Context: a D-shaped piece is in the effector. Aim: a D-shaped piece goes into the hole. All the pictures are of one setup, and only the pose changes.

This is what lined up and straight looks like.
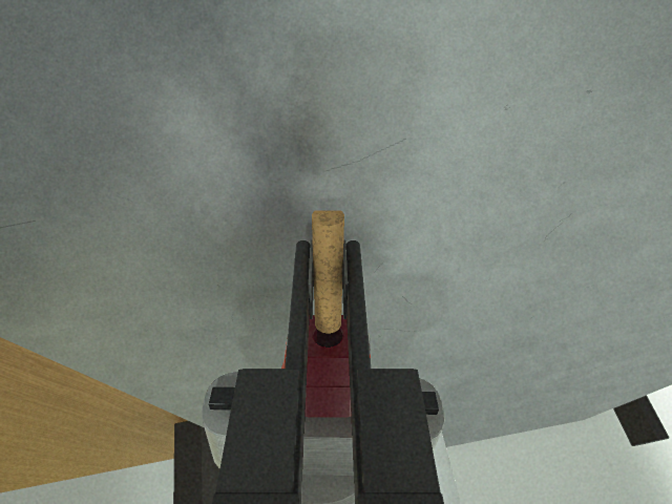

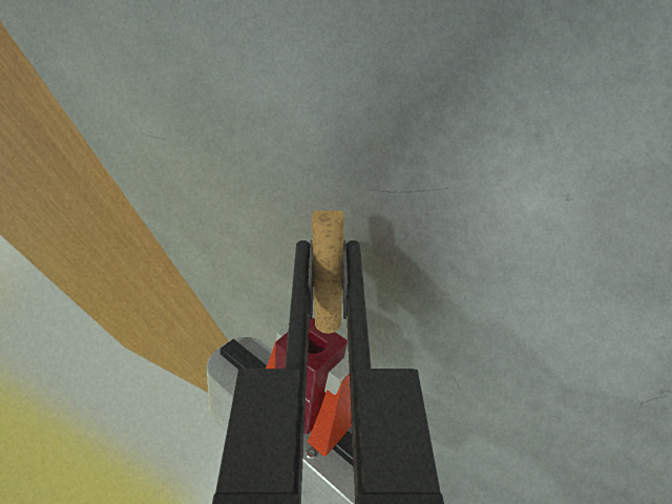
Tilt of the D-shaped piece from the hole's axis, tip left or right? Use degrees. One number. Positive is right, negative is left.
+6

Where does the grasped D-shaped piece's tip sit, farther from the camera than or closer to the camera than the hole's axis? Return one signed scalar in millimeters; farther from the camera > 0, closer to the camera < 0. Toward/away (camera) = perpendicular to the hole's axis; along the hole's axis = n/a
+1

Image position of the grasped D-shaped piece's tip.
(328, 323)

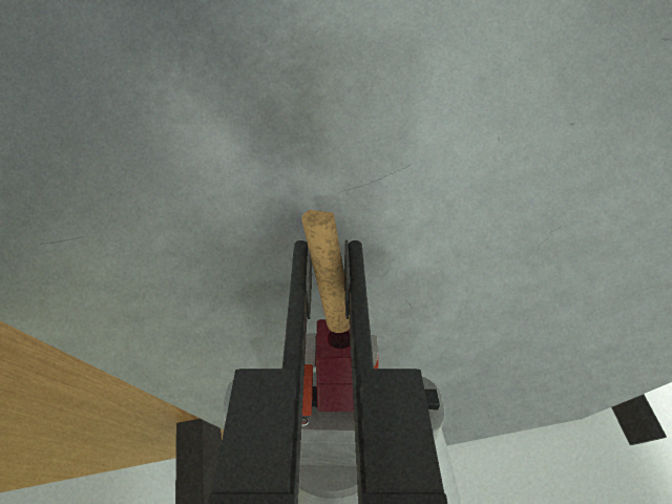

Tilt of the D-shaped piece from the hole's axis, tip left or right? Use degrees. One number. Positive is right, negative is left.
+9

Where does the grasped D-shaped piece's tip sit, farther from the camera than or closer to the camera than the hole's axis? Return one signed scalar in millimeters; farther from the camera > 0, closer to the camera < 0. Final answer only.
-13

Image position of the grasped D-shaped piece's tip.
(339, 322)

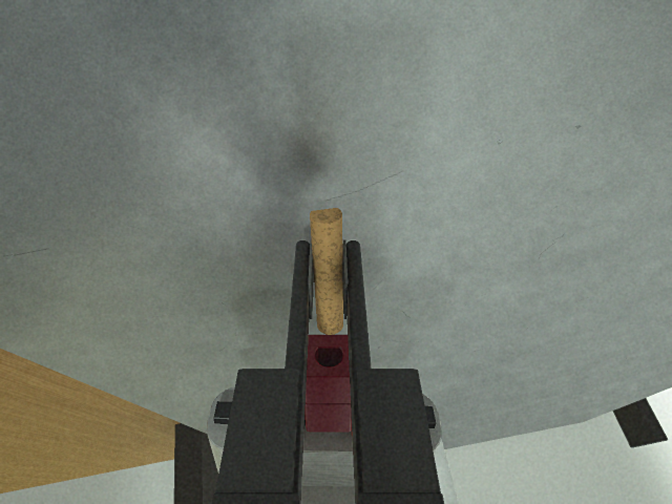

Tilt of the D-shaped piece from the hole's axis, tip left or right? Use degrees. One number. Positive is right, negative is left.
+2

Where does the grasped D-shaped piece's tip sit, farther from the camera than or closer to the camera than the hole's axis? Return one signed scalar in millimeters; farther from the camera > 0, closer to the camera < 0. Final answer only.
0

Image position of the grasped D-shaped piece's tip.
(330, 324)
